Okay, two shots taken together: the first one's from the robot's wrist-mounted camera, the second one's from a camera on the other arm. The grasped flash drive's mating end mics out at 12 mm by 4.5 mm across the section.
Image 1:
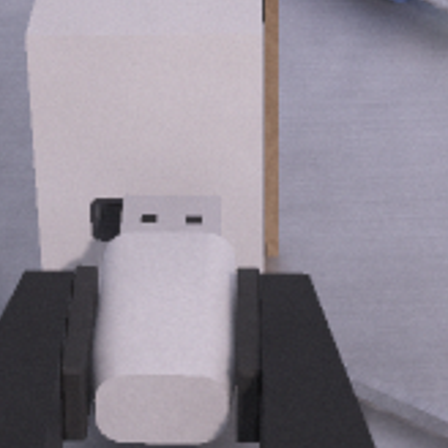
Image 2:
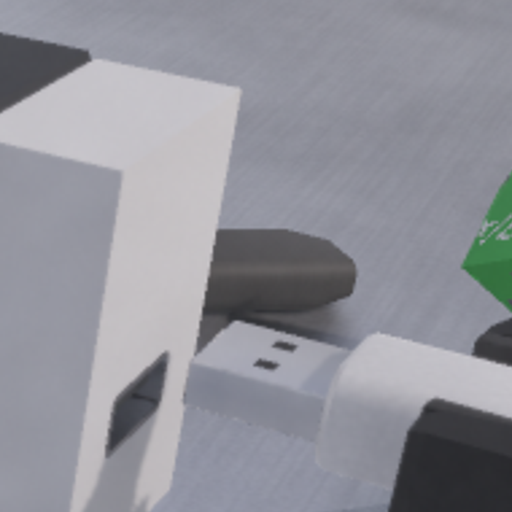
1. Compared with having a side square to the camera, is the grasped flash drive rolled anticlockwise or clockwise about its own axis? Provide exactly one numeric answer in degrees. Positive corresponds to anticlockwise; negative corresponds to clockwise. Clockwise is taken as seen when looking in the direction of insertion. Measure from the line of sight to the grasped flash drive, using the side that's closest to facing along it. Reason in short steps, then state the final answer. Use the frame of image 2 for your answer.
Across its leading end, its midline runs from (203, 383) to (212, 338)
Square to the camera, that would run from (200, 385) to (214, 337)
So it's rolled about 23° anticlockwise
Final answer: 23
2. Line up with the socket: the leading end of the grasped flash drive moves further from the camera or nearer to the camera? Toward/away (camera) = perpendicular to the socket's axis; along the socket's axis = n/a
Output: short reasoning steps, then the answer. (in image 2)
Image 2: leading end at (207, 361), socket at (137, 403)
Image 1: leading end at (172, 209), socket at (145, 219)
Let g be the gap along the axis, d the offset away from image 2's camera, and s the offset downward in image 2
s ≈ -5.4 mm
In image 2 it looks 4.7 mm out along the axis: 0.96 g + 0.27 d = 4.7
In image 1 it looks 3.2 mm across the axis (right is positive): 0.95 d - 0.33 s = 3.2
Solving: g = 4.5 mm, d = 1.5 mm
Final answer: nearer
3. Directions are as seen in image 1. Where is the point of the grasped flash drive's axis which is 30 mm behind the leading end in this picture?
(164, 361)
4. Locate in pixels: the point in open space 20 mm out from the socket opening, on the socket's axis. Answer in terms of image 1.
(136, 313)
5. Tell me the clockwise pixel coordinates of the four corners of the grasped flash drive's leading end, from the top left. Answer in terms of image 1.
(123, 193), (221, 194), (221, 225), (124, 224)
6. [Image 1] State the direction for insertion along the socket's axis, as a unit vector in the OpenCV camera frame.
[0.00, -0.41, 0.91]
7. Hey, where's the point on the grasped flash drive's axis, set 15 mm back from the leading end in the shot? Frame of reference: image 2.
(378, 408)
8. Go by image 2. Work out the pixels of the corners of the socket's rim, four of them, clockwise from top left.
(115, 402), (166, 356), (157, 403), (107, 452)
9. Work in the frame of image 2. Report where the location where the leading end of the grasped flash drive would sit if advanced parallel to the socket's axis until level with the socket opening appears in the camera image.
(159, 347)
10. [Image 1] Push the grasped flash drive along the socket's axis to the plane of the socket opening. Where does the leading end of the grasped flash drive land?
(173, 190)
